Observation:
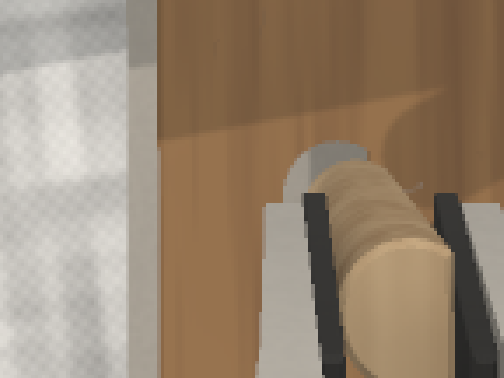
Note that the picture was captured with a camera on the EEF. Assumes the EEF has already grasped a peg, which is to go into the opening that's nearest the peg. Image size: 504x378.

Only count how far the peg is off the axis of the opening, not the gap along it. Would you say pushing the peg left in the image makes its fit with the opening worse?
No
